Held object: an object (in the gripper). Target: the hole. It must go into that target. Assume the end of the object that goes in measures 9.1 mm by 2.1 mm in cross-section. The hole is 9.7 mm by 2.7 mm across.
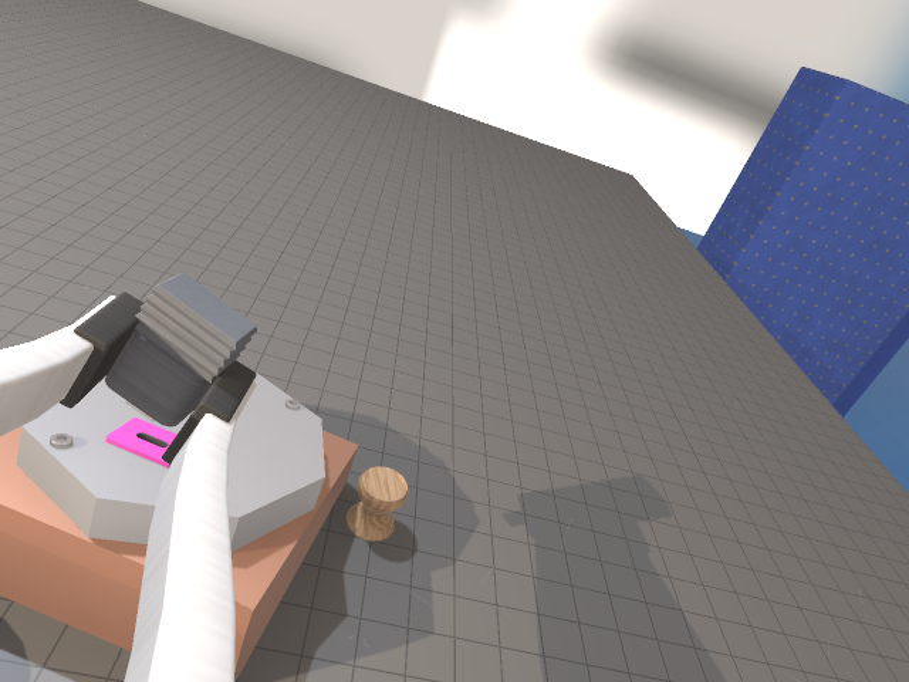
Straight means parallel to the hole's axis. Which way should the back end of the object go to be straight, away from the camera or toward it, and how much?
Away from the camera, 9 degrees.
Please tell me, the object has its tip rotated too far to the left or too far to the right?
Too far to the left.
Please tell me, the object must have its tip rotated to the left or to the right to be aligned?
To the right.
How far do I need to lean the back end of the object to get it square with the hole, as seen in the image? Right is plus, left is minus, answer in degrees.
-15°
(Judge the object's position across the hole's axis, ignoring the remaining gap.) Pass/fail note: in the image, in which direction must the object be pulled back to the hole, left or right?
Right
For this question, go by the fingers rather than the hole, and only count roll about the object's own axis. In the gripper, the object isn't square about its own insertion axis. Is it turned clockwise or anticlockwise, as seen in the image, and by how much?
clockwise, 8°
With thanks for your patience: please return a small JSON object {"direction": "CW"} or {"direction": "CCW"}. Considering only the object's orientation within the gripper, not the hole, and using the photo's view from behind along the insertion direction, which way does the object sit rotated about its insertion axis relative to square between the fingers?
{"direction": "CW"}
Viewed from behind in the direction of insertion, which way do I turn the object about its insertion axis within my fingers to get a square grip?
Anticlockwise
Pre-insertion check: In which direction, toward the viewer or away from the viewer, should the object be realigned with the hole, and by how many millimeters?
Away from the viewer, 28 mm
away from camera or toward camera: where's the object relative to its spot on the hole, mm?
toward camera, 28 mm
